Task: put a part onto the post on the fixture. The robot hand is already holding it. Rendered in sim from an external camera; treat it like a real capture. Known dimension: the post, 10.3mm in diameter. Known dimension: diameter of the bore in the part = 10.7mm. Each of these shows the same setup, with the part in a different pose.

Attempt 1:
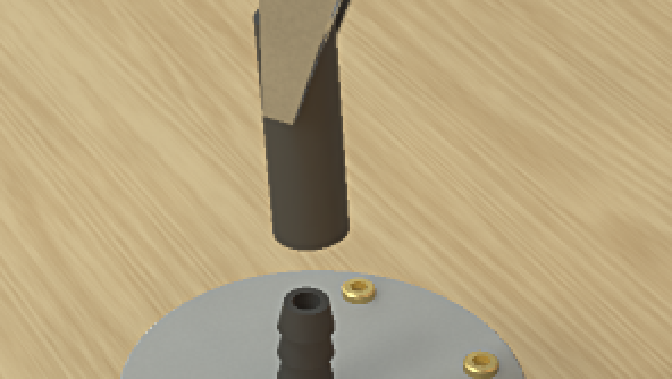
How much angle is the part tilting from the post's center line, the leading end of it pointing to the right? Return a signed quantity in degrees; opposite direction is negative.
4.7
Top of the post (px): [306, 301]

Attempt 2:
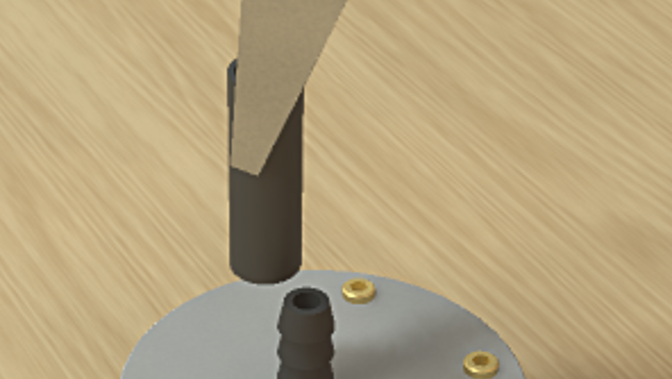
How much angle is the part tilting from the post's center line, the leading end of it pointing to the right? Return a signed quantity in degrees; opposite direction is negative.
0.0
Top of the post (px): [306, 301]

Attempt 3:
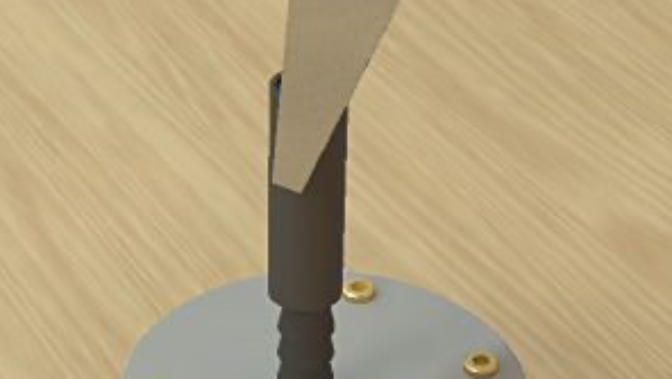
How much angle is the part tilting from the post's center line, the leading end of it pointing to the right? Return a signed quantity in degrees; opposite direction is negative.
-0.1
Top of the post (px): [306, 301]

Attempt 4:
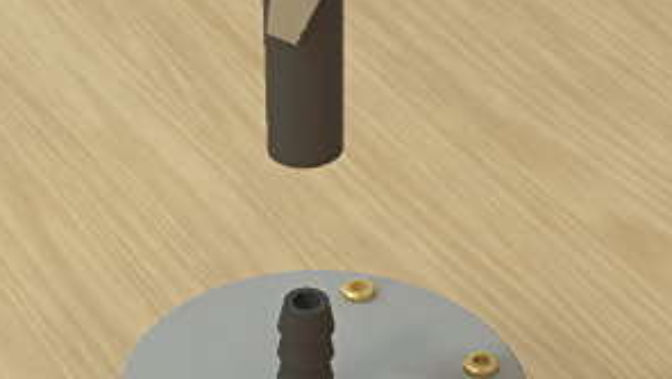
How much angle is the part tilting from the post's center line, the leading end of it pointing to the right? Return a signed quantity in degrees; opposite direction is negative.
1.5
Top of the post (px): [306, 301]

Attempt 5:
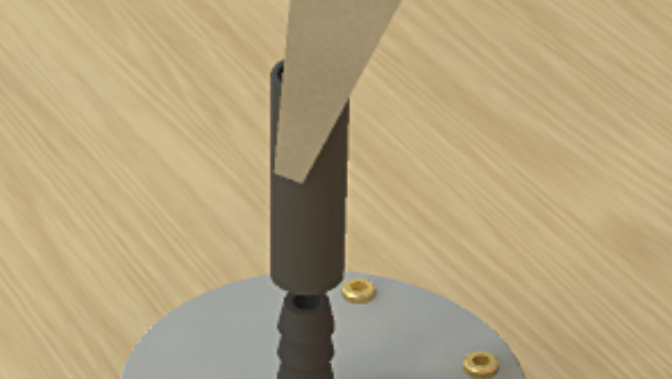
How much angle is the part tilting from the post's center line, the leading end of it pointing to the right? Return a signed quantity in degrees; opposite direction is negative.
0.0
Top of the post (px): [306, 301]

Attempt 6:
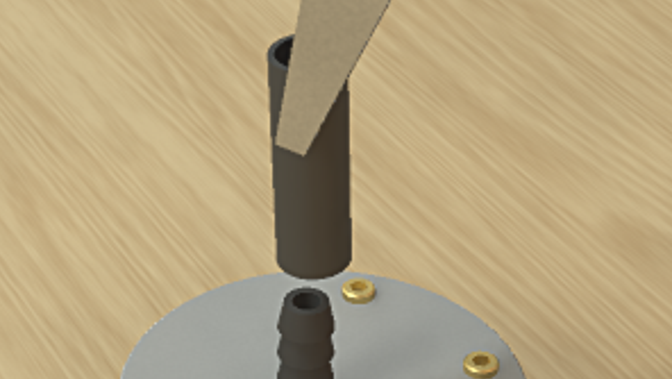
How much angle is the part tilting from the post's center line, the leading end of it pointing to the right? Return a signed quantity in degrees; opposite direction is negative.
2.3
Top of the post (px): [306, 301]

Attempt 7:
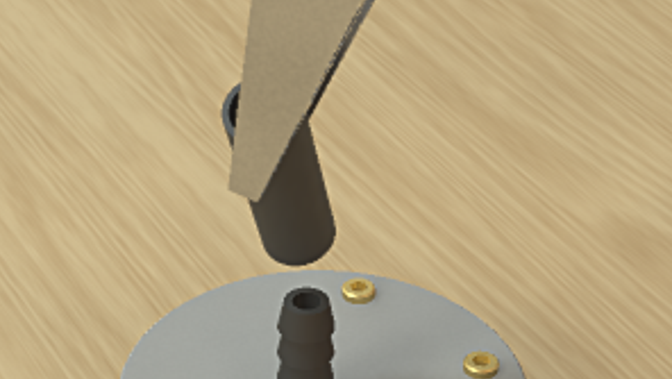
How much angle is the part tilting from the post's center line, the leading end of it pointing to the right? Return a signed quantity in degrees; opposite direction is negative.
8.2
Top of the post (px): [306, 301]

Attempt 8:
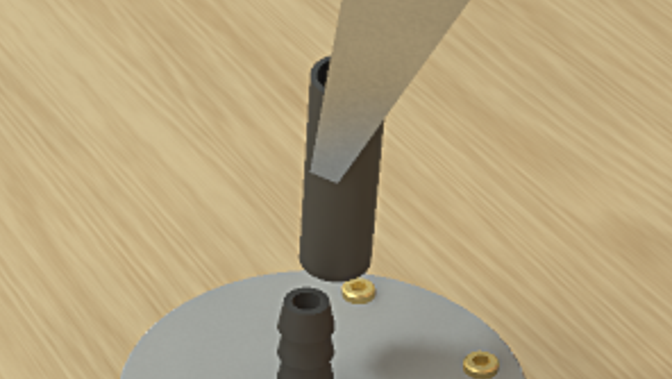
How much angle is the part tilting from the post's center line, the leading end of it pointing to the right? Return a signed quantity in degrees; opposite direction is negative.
-2.0
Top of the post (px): [306, 301]
